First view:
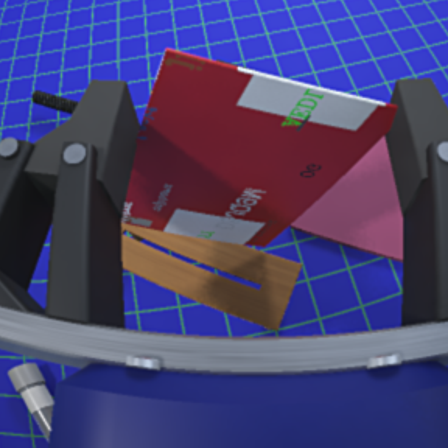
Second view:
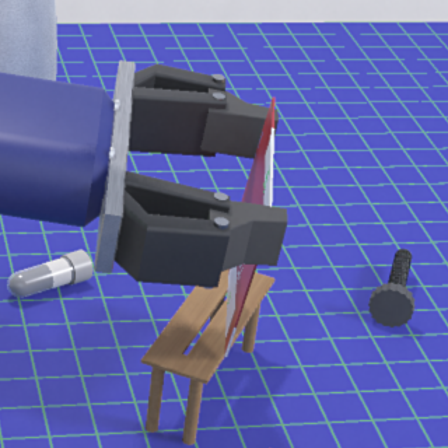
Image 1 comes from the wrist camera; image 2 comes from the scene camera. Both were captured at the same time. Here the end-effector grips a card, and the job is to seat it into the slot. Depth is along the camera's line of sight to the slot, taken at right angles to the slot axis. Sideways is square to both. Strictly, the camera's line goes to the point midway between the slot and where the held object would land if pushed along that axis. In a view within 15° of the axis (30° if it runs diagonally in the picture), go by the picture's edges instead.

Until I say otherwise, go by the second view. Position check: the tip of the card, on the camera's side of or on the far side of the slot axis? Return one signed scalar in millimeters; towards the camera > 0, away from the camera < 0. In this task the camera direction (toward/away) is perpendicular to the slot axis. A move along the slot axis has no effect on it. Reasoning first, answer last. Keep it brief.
The second view: leading end at (228, 296), slot at (210, 317)
The first view: leading end at (190, 235), slot at (188, 260)
Let g be the gap along the axis, d the offset away from the second view's camera, and s the offset to the right in the second view
s ≈ 5.8 mm
In the second view it looks 9.1 mm out along the axis: 0.83 g + 0.56 d = 9.1
In the first view it looks 5.3 mm across the axis (right is positive): -0.77 d + 0.64 s = 5.3
Solving: g = 12.4 mm, d = -2.1 mm
Final answer: 2.1
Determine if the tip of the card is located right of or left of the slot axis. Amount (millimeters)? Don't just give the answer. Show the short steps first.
Leading end at (228, 296), slot at (210, 317)
Gap along the axis ≈ 12.4 mm
Pushed straight in, it lands at (224, 322)
Its miss has a component of 15.0 px right
Scale that way ≈ 2.6 px/mm
Offset = 15.0 / 2.6 = 5.8 mm
Final answer: 5.8 mm right
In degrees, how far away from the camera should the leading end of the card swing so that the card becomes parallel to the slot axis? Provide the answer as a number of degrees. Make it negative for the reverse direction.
-23
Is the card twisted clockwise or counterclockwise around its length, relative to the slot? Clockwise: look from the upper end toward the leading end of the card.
Counterclockwise
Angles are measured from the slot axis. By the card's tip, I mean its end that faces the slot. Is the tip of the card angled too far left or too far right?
Too far left
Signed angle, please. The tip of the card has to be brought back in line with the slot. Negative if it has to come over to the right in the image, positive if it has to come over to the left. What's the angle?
-5°
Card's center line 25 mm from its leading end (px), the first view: (211, 207)
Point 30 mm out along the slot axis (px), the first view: (171, 233)
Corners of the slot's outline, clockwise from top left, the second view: (231, 283), (236, 284), (187, 354), (182, 353)
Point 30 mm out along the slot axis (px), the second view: (219, 252)
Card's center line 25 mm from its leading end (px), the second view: (240, 259)
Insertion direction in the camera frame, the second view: [-0.06, 0.85, 0.52]
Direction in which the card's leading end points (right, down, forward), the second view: [-0.08, 0.57, 0.82]
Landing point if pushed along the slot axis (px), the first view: (196, 246)
